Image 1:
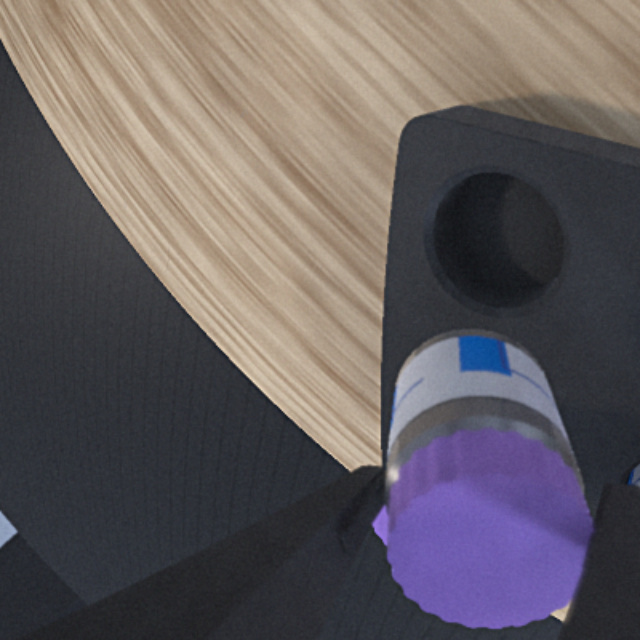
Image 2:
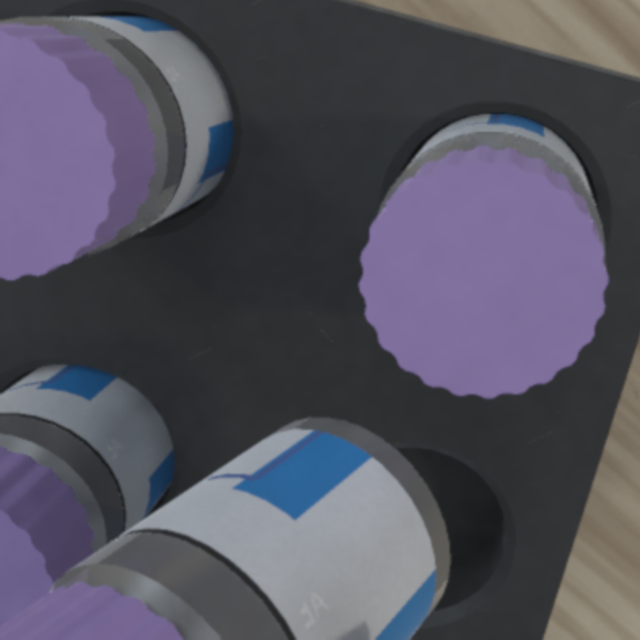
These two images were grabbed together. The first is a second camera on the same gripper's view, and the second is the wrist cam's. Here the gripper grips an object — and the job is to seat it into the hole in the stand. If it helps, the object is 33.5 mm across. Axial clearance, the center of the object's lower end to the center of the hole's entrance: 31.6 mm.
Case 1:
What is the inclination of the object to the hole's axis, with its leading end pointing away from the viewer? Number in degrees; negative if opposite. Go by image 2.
-8

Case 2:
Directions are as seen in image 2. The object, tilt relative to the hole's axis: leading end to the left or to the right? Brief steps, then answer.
Leading end at (355, 518)
20 mm back along its center line: (262, 603)
If it were straight, that would be at (323, 609)
The difference has a component of 62.3 px to the left
At about 8.16 px/mm, that's 62.3 / 8.16 = 7.6 mm
Its rear end leans asin(7.6 / 20) = 22° that way, so its leading end points to the right
Final answer: right

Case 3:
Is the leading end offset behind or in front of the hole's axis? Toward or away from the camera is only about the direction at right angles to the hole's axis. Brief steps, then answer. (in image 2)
Image 2: leading end at (355, 518), hole at (410, 538)
Image 1: leading end at (472, 397), hole at (493, 244)
Let g be the gap along the axis, d the offset away from image 2's camera, and s the offset to the right in image 2
s ≈ -9.6 mm
In image 2 it looks -1.1 mm out along the axis: 0.56 g + 0.83 d + 0.04 s = -1.1
In image 1 it looks 25.7 mm out along the axis: 0.46 g - 0.72 d + 0.52 s = 25.7
Solving: g = 31.8 mm, d = -22.3 mm
Final answer: in front

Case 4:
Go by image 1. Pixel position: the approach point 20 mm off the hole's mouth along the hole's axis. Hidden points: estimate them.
(462, 272)

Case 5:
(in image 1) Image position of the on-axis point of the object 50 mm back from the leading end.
(493, 552)

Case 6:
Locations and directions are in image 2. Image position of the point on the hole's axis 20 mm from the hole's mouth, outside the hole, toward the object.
(394, 608)

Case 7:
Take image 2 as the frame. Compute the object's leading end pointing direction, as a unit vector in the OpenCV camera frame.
[0.41, -0.26, 0.87]

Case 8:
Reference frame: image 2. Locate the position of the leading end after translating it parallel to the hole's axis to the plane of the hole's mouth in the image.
(389, 420)

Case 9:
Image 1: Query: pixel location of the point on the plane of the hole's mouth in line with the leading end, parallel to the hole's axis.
(515, 334)

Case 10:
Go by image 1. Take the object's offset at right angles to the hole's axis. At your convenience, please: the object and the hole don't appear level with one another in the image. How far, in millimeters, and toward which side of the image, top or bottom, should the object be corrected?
Toward the top, 24.1 mm

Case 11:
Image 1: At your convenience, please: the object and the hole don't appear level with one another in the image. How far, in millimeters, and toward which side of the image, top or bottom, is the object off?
Toward the bottom, 24.1 mm

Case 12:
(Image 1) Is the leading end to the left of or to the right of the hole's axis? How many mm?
right, 3.0 mm

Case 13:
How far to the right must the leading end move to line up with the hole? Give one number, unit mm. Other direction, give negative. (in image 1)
-3.0
